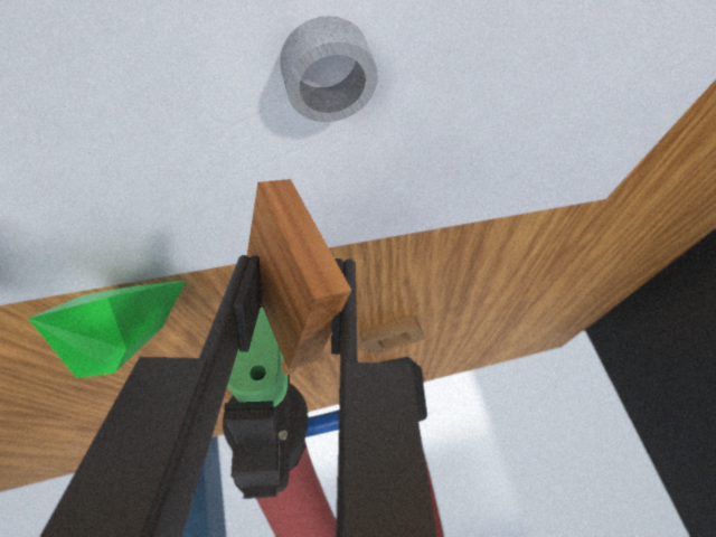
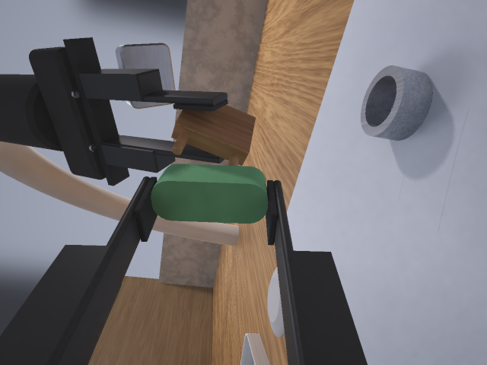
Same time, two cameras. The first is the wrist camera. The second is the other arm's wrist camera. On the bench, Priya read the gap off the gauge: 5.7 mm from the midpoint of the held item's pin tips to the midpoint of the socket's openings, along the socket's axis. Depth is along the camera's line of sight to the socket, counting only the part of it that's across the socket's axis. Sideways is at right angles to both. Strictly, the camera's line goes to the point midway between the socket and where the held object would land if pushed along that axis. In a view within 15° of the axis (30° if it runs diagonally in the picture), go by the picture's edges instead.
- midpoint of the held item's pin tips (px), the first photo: (273, 333)
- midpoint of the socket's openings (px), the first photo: (259, 335)
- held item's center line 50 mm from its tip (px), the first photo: (301, 233)
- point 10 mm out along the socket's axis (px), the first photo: (254, 322)
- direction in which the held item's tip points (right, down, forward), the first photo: [-0.28, 0.61, 0.74]
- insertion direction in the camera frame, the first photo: [-0.01, 0.54, 0.84]
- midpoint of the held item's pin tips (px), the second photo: (204, 162)
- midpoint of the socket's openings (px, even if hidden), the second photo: (207, 178)
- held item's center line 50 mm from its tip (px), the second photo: (222, 111)
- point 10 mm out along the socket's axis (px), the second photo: (210, 170)
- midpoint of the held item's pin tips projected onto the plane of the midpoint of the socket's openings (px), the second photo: (202, 167)
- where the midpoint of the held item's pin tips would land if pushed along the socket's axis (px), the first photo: (276, 340)
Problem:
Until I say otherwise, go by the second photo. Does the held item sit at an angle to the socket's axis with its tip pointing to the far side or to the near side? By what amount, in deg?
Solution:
far side, 17°
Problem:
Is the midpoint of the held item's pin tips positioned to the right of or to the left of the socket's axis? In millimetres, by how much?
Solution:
left, 4.0 mm
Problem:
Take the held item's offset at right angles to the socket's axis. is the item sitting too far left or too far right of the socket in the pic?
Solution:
too far left
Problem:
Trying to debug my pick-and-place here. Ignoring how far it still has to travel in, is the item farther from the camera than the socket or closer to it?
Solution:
Closer
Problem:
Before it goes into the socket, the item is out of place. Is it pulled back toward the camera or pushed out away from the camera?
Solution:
Pulled back
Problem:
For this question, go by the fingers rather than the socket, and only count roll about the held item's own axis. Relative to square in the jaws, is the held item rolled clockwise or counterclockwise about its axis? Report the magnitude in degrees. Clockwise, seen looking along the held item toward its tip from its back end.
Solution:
counterclockwise, 27°
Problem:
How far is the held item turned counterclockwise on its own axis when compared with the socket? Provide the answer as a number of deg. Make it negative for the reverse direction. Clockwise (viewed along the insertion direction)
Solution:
22
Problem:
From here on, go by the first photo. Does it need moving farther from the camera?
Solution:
Yes.
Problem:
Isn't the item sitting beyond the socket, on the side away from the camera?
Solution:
No
